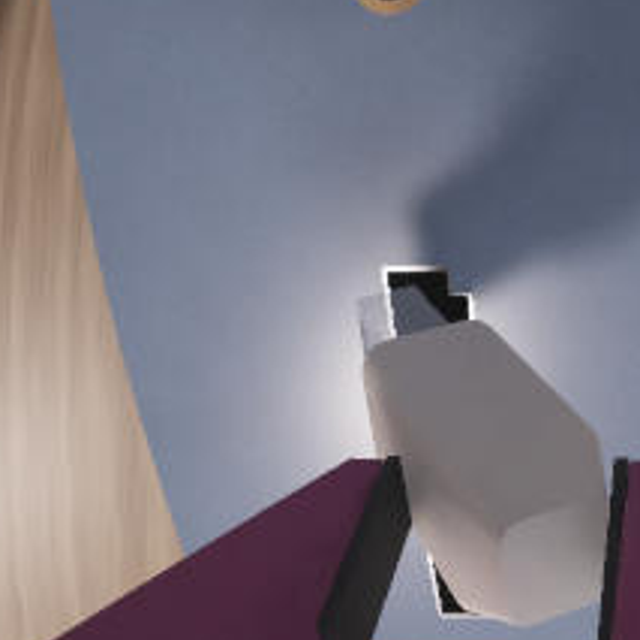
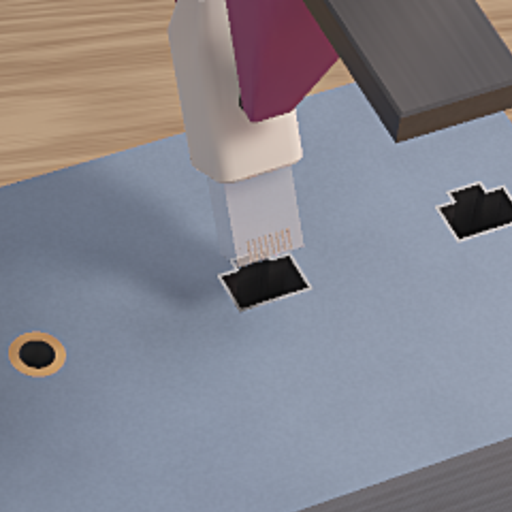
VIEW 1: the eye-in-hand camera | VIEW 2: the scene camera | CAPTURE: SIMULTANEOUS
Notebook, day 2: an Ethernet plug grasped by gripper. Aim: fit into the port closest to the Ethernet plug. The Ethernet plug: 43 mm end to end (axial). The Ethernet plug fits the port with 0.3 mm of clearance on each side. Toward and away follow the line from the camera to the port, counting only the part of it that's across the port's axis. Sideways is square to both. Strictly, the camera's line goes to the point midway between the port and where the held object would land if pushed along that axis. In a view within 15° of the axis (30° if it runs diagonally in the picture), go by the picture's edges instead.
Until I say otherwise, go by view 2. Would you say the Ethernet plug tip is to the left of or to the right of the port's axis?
left
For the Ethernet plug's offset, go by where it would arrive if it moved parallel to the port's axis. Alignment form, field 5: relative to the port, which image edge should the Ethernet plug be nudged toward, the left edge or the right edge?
Right edge
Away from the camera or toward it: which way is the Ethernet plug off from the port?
toward
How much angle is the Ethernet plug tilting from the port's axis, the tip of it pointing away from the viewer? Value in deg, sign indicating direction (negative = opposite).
-26
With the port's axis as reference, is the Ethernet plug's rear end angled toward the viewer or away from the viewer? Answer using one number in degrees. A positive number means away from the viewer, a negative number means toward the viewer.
26
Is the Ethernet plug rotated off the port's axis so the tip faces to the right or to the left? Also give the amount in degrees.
right, 17°
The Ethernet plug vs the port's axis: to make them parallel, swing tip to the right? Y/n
no
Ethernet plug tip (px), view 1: (391, 340)
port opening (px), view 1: (422, 318)
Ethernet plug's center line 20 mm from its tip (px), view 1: (451, 422)
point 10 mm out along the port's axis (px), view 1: (401, 358)
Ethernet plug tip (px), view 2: (262, 252)
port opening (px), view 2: (265, 282)
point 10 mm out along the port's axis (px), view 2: (270, 241)
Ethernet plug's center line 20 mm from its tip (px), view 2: (242, 132)
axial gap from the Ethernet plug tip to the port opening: 9.5 mm
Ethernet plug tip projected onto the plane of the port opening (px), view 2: (257, 290)
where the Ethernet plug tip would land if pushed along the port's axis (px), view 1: (411, 304)
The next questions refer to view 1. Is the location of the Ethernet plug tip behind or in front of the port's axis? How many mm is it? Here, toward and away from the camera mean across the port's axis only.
in front, 1.1 mm
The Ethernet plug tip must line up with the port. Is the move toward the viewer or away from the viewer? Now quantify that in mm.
away, 1.1 mm
